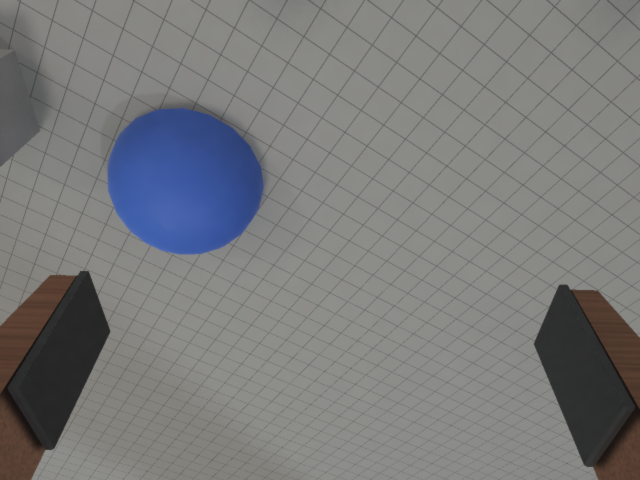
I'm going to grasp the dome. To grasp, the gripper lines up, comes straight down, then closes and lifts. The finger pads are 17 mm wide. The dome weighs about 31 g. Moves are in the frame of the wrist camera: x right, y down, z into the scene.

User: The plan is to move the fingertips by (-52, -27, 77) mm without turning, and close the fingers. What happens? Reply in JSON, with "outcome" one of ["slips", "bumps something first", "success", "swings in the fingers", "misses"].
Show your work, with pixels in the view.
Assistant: Open fingertips: (53, 200) and (299, 206)
Their height above the table: 19 mm
Way in: clear.
The fingers overlap it by 10 mm from their tips.
They meet a corner or a slope.
That's too steep for friction to hold.
Answer: {"outcome": "slips"}

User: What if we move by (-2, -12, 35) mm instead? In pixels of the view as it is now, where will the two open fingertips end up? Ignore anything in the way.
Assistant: (152, 239) and (479, 248)

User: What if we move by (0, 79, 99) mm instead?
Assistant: (211, 465) and (430, 472)

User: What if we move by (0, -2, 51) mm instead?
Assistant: (176, 275) and (467, 283)

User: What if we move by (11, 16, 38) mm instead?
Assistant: (202, 343) and (521, 353)
